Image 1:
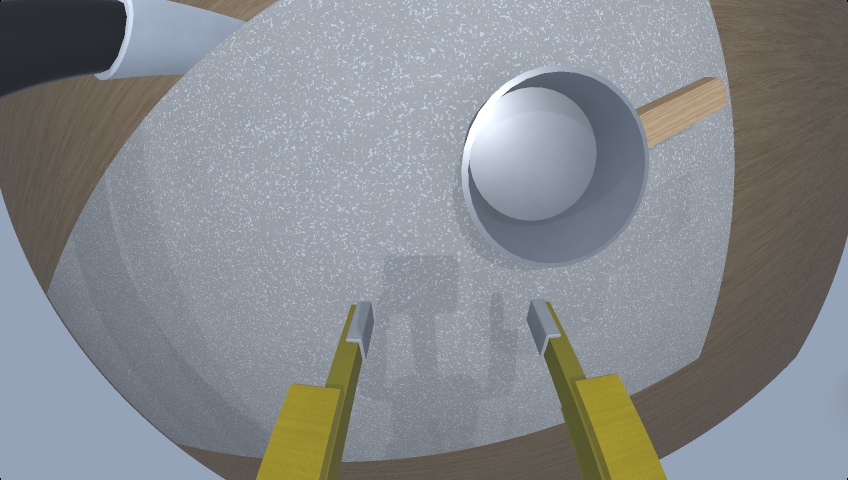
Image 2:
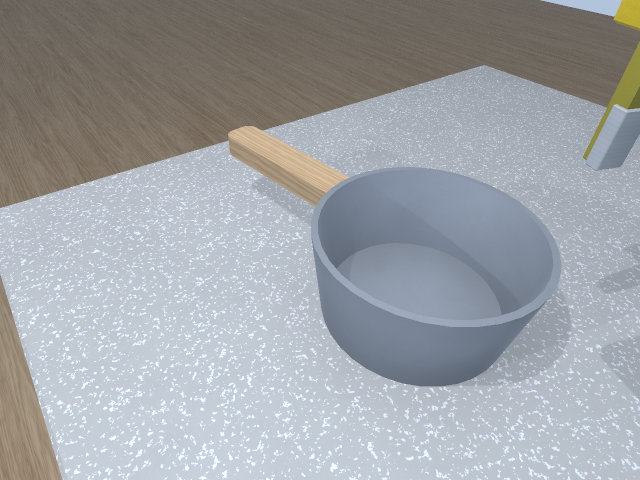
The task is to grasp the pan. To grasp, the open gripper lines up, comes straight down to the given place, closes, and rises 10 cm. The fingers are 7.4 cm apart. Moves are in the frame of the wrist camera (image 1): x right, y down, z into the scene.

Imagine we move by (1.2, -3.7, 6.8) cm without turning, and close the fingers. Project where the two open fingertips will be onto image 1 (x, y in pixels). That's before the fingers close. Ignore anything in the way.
(406, 236) and (513, 235)

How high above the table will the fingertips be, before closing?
2.2 cm

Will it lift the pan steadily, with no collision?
No
